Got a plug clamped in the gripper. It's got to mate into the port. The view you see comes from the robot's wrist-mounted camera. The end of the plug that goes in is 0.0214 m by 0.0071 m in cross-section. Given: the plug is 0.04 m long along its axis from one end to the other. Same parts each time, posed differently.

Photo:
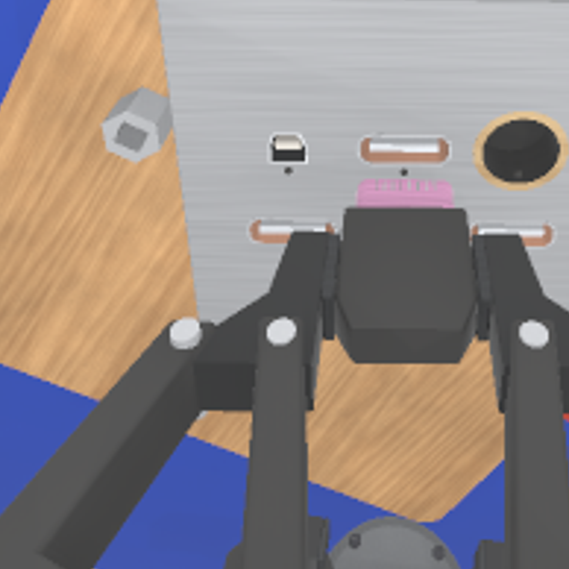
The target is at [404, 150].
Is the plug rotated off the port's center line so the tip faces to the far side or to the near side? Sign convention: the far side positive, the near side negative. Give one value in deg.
0

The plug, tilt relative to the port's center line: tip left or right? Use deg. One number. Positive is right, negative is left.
0

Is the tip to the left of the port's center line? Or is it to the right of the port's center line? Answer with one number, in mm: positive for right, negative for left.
0.0

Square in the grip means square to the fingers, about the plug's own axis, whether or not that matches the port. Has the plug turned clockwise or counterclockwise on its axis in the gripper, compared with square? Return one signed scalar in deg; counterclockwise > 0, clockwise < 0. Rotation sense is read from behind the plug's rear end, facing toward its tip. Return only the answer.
0

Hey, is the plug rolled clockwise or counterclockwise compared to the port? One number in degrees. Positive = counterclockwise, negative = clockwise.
0

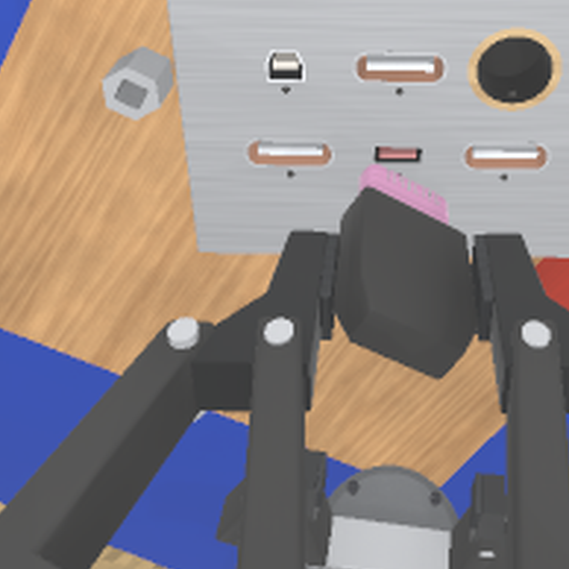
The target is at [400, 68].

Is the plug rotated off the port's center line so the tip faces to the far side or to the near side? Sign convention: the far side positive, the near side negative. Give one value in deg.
0

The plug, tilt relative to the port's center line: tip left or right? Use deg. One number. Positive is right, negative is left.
-1

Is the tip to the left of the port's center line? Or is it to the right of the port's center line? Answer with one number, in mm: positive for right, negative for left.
0.8

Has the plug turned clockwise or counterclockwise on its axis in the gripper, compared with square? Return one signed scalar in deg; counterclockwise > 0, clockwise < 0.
-31

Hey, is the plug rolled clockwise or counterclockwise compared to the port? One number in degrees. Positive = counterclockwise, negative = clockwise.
-31
